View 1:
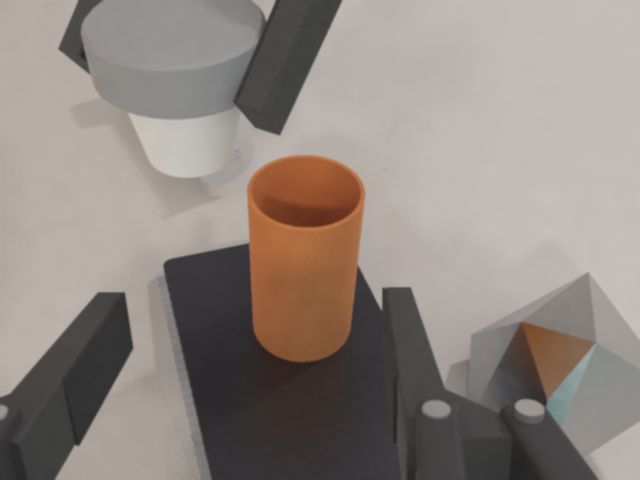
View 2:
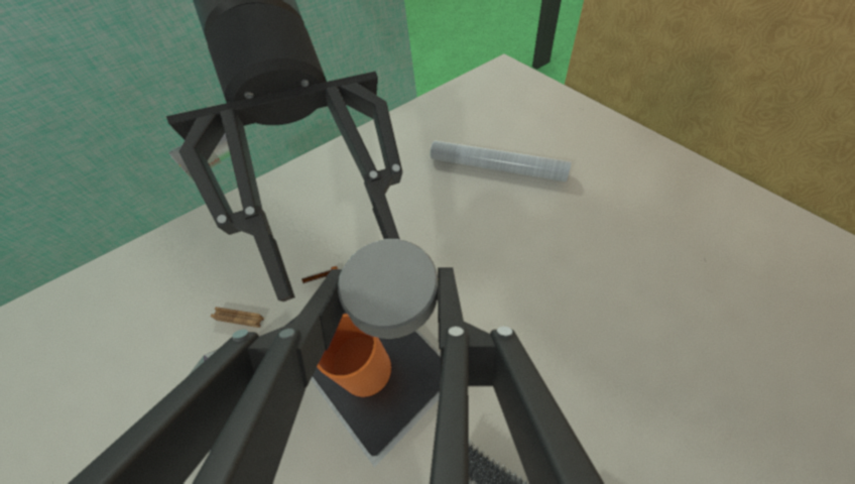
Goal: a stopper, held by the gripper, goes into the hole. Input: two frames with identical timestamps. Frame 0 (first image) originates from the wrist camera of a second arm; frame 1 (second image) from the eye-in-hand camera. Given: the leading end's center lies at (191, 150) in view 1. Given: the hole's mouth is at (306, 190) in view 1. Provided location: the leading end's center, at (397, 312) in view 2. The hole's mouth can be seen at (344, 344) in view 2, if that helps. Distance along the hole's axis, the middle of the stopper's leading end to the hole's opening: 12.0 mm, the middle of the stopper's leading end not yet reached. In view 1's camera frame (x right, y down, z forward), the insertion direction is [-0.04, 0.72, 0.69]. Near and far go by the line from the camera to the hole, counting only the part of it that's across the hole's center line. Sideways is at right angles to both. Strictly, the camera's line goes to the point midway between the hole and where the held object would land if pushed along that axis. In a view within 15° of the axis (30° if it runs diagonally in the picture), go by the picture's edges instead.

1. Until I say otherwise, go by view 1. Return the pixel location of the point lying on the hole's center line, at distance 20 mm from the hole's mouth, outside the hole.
(308, 131)
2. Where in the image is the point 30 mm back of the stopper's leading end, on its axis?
(178, 49)
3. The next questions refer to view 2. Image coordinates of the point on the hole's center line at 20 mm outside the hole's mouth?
(334, 332)
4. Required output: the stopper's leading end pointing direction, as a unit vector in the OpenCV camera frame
[0.04, 0.54, 0.84]
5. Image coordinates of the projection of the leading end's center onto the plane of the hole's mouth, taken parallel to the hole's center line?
(400, 320)
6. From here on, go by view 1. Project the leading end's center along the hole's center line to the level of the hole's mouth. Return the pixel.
(195, 184)
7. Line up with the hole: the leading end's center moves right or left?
Right
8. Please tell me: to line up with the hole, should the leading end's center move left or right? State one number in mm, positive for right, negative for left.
+31
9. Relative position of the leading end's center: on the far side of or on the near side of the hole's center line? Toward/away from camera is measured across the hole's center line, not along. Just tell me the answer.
Far side
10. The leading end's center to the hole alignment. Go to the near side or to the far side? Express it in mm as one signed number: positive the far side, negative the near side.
-4
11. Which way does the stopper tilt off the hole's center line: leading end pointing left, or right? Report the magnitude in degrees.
0°
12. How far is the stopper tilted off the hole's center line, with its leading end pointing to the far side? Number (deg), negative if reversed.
+1
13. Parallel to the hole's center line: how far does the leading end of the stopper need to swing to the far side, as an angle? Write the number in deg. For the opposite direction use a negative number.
-1
